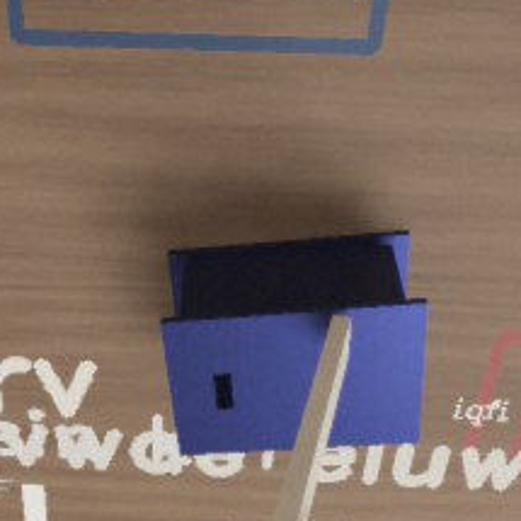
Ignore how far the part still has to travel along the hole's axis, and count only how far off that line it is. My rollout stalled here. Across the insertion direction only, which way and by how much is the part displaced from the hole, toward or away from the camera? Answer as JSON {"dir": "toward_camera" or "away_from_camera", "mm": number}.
{"dir": "toward_camera", "mm": 14}
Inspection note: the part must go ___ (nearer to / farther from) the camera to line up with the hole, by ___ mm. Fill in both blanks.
Farther from, 14 mm
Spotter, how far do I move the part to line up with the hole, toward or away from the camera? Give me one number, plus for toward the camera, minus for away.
-14 mm
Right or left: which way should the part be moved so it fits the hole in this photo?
left
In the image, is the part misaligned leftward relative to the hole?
No
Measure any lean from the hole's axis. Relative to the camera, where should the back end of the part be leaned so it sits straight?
Away from the camera
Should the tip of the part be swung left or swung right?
It should be swung left.
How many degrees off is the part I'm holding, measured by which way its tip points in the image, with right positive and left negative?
12°
